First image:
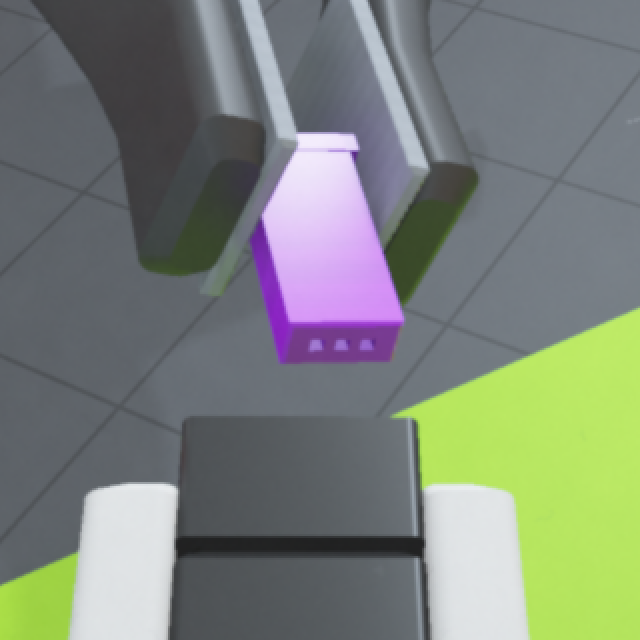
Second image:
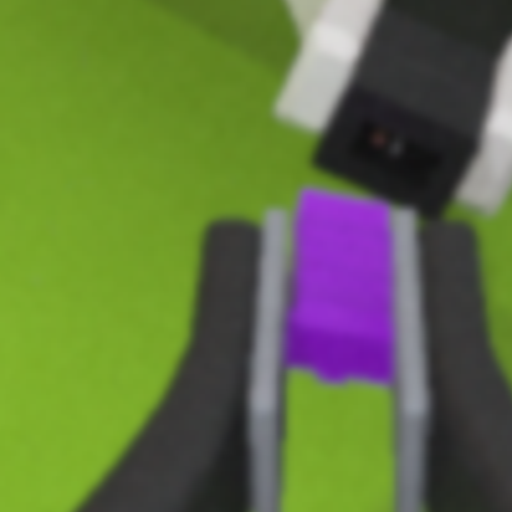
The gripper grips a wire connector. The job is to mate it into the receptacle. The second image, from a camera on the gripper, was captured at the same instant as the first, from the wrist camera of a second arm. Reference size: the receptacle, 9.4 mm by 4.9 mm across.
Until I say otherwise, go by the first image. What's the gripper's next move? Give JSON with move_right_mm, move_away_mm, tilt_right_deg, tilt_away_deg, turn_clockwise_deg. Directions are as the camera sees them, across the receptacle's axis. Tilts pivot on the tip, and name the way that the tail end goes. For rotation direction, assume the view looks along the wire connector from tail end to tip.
{"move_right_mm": -3.2, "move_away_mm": -1.6, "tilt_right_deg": 11, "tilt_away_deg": 0, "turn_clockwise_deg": 10}
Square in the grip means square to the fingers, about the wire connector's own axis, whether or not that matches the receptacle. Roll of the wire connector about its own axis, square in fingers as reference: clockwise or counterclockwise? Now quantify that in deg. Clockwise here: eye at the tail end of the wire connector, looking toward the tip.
clockwise, 13°
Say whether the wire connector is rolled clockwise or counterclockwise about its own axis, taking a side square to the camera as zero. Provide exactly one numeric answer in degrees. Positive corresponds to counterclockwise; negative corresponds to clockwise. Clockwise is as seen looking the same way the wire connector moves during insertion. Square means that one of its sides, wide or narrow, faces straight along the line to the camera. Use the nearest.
22
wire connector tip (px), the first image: (342, 345)
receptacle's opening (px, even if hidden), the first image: (300, 471)
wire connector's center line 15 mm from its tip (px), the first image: (305, 214)
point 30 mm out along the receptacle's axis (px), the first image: (301, 185)
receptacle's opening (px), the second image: (394, 154)
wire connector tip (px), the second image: (340, 213)
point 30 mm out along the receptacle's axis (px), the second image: (347, 302)
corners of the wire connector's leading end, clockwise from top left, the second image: (301, 186), (389, 203), (378, 239), (292, 222)
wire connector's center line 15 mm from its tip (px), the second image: (340, 303)
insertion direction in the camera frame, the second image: [0.19, -0.44, 0.88]
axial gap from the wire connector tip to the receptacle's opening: 13.5 mm
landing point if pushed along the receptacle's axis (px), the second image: (362, 153)
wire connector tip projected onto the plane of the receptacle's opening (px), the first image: (345, 485)
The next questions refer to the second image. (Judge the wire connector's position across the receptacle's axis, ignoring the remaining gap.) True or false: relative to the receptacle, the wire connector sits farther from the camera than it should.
True
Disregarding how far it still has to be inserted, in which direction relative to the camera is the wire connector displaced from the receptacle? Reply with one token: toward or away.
away
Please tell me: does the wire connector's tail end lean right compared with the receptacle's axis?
yes
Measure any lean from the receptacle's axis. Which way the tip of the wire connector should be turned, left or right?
It should be turned to the right.
